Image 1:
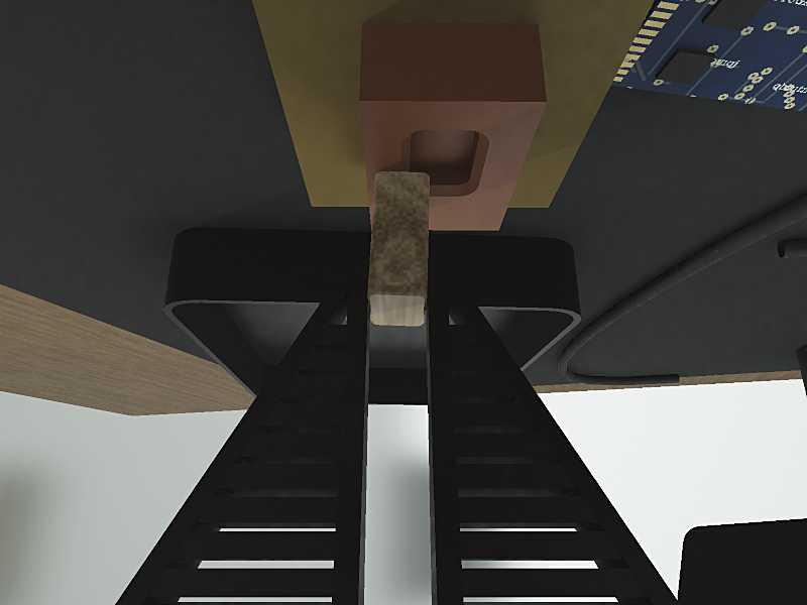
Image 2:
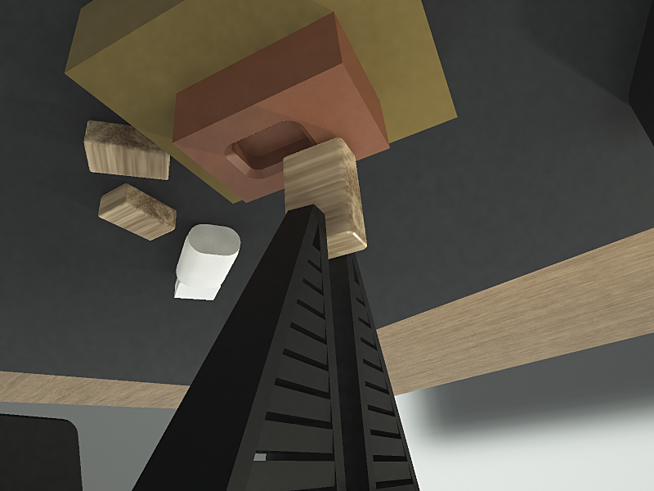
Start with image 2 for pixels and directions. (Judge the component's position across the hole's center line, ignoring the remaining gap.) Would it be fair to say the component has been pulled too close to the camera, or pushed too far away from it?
pushed

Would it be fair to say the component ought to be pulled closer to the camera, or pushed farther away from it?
pulled

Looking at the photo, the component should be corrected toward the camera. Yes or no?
Yes

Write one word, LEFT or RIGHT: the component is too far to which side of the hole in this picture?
RIGHT

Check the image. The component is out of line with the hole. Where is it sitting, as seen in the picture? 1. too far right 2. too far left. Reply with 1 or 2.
1

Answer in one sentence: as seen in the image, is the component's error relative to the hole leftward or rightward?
Its error is rightward.

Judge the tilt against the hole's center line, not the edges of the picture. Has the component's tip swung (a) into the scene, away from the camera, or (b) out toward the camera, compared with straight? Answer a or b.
b
